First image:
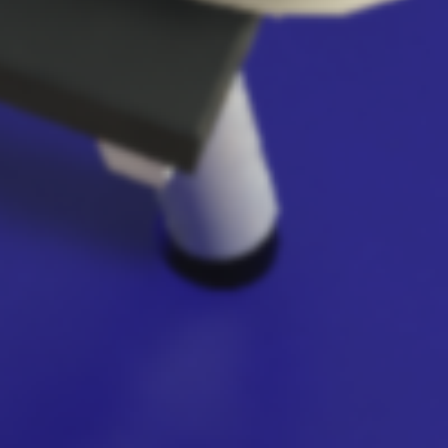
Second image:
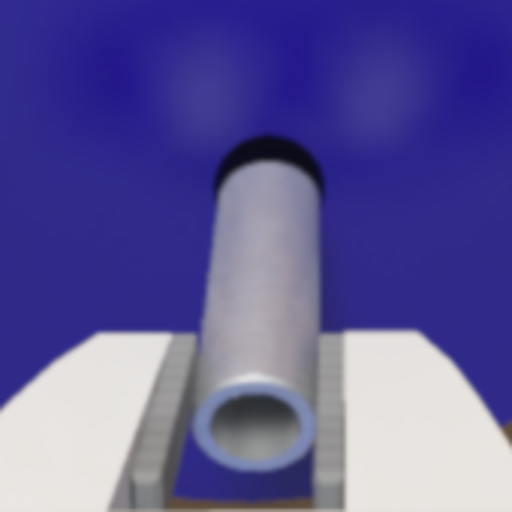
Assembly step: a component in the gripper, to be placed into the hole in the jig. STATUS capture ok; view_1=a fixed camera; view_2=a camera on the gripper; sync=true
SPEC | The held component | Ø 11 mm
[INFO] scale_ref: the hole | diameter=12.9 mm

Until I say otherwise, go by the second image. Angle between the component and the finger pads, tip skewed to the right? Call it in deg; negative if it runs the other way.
-1

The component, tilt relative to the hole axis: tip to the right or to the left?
Left

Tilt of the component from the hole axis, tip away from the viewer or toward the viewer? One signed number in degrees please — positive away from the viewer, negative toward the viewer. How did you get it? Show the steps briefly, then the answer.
If it were straight, the component would be seen about 20° from end-on
It's seen about 37° from end-on
Its back end leans 37 - 20 = 17° away from the viewer, so its tip points toward the viewer
=> -17
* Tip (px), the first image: [220, 213]
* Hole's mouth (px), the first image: [216, 236]
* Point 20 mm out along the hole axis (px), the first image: [238, 130]
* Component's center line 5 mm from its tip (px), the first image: [212, 183]
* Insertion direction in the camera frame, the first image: [0.00, 0.66, 0.75]
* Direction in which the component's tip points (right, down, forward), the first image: [0.27, 0.71, 0.65]
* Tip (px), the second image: [269, 204]
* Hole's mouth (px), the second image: [269, 188]
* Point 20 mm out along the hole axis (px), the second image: [256, 258]
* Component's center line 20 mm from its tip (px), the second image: [261, 333]
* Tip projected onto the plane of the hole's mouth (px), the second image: [271, 189]
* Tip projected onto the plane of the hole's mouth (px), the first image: [215, 238]

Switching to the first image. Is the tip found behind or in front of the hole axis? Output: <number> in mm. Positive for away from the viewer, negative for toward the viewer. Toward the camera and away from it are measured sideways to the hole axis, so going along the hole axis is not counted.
-0.3
